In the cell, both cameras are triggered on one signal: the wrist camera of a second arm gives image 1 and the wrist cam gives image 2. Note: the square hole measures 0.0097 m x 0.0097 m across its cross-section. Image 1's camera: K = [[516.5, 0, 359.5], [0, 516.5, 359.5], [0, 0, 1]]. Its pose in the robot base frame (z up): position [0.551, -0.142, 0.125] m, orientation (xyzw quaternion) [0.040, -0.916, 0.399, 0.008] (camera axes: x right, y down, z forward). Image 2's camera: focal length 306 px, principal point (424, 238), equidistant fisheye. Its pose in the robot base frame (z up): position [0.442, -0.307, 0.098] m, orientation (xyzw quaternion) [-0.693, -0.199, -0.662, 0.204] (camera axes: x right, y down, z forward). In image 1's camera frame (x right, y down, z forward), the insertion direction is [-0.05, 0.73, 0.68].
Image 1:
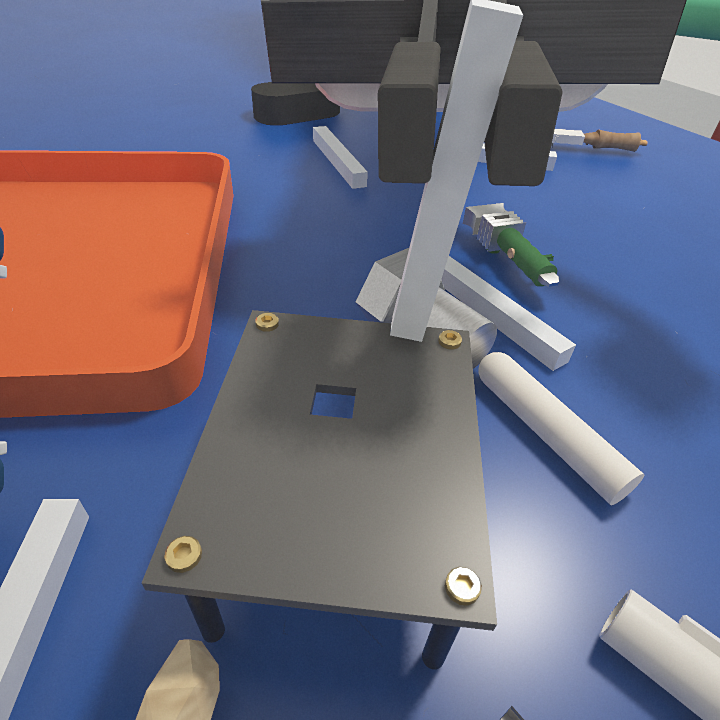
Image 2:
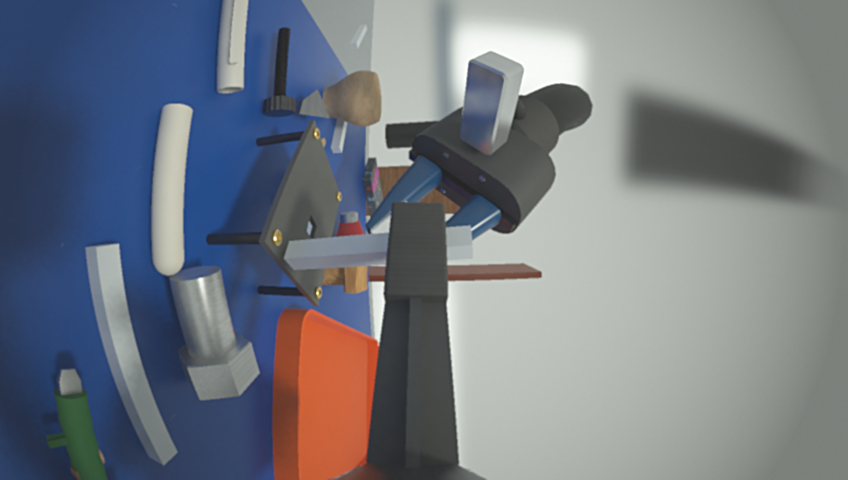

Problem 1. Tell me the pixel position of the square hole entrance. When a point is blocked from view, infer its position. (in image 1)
(333, 400)
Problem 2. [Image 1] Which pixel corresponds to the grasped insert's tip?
(407, 328)
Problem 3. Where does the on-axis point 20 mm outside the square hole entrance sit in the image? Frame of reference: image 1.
(334, 335)
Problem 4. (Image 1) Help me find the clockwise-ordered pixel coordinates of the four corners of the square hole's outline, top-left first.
(316, 384), (356, 388), (352, 418), (309, 414)
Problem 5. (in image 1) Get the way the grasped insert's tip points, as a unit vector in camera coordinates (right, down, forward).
[-0.15, 0.72, 0.68]
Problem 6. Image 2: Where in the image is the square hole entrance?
(311, 228)
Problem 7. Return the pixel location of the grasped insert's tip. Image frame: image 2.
(291, 255)
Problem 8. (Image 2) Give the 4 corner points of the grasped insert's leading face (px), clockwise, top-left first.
(289, 241), (298, 252), (293, 269), (283, 258)
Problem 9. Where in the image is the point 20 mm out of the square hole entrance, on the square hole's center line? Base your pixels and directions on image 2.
(349, 226)
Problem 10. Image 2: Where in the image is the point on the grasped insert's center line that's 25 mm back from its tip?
(346, 251)
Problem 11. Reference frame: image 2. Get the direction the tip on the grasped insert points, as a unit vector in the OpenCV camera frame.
[-0.99, 0.08, 0.12]
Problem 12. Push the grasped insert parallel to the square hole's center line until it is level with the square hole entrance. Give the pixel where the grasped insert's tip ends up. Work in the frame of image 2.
(286, 255)
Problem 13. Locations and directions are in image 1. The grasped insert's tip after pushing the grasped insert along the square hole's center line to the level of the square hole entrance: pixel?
(405, 335)
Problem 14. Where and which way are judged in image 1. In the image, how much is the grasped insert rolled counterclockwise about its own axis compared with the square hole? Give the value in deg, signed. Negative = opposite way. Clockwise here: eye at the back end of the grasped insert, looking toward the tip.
-2
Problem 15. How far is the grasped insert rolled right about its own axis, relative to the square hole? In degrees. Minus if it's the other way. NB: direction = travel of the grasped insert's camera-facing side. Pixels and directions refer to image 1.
-2
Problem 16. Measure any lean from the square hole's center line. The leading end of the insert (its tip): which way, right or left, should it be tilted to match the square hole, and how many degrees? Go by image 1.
Right, 6°
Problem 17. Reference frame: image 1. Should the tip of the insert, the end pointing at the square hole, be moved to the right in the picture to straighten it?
Yes
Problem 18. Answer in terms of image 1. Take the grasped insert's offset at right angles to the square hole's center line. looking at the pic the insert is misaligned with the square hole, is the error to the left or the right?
to the right
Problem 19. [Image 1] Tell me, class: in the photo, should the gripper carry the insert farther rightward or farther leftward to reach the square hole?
It should carry it farther leftward.
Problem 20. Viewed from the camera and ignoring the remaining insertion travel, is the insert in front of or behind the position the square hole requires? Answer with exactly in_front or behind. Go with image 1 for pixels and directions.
behind
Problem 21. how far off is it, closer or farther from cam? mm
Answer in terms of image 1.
farther, 25.9 mm
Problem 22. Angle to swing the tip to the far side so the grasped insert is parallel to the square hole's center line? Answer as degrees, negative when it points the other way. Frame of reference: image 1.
0
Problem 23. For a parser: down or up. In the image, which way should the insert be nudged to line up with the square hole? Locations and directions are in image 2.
up
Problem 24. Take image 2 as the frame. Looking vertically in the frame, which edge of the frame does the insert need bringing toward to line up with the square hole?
The top edge
